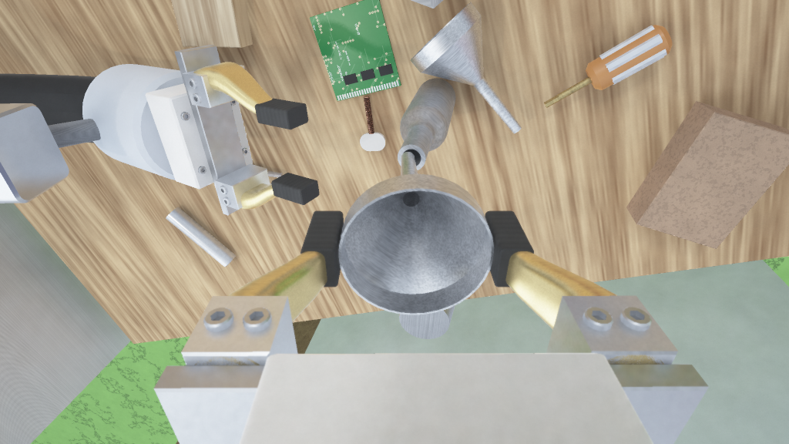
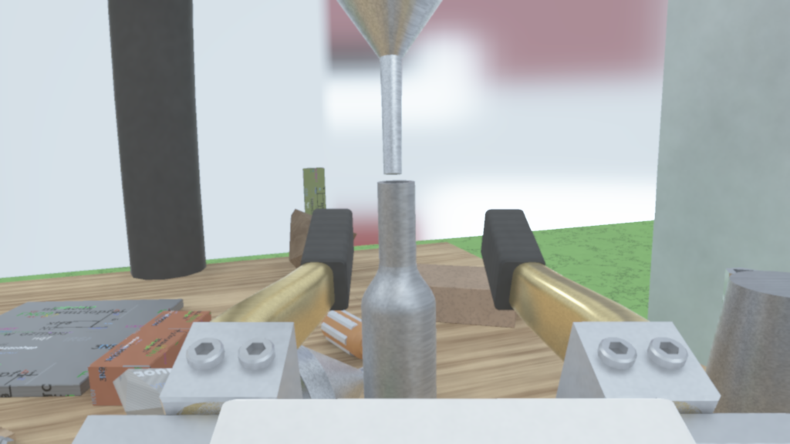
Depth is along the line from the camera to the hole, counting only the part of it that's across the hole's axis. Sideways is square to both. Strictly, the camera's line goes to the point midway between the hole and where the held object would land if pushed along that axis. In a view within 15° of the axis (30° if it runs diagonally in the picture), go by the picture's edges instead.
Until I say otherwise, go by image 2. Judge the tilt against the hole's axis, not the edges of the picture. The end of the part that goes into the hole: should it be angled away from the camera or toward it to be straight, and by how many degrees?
Away from the camera, 11°
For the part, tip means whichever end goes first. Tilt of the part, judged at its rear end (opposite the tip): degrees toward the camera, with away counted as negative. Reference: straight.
-11°
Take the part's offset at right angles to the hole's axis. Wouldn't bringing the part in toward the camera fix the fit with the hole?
No
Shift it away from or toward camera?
Away
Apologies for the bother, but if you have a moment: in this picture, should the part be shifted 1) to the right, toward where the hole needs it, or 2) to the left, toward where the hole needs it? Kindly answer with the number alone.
1
